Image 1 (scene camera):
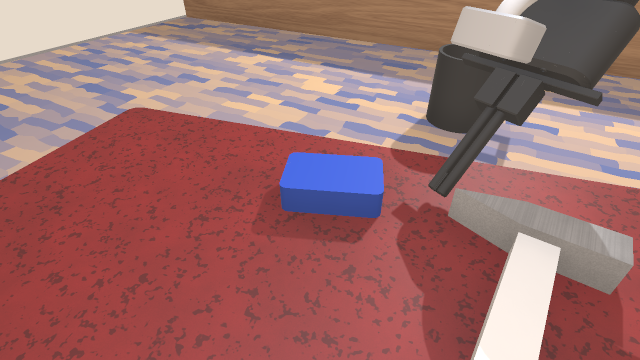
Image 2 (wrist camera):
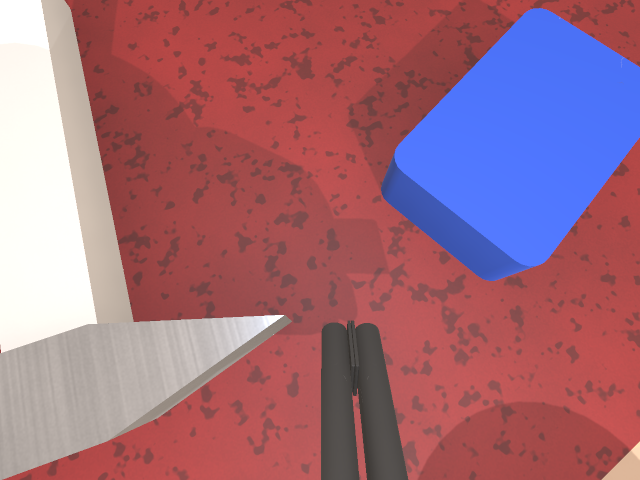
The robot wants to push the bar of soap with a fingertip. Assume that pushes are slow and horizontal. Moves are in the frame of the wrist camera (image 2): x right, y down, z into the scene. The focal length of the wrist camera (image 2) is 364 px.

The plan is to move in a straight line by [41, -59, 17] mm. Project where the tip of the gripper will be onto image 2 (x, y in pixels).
[458, 157]

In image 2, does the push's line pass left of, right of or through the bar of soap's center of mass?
Left of it

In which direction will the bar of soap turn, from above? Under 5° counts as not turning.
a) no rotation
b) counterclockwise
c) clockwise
c

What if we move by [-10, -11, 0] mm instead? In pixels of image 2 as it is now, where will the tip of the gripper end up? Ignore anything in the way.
[316, 298]

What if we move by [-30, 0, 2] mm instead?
[255, 331]
